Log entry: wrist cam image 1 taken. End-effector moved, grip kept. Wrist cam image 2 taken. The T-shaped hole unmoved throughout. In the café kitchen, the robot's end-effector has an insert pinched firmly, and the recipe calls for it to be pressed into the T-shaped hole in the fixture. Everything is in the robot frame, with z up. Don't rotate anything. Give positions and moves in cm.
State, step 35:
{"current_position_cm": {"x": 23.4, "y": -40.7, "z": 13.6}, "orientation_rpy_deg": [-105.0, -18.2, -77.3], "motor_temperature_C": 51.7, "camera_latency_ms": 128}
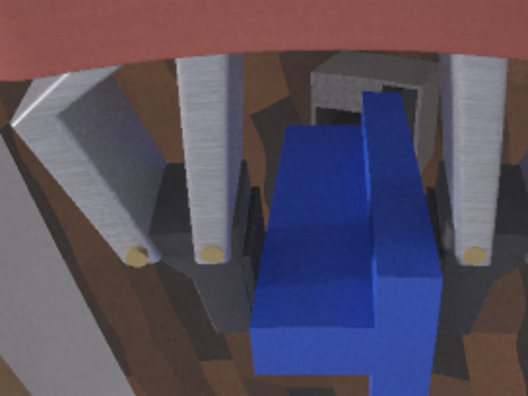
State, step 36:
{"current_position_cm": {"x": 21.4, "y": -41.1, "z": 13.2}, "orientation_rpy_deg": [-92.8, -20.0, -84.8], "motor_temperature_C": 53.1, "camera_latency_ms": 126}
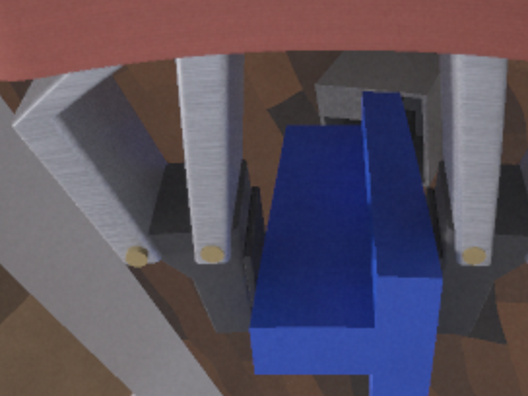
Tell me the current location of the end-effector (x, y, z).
{"x": 21.4, "y": -41.1, "z": 13.2}
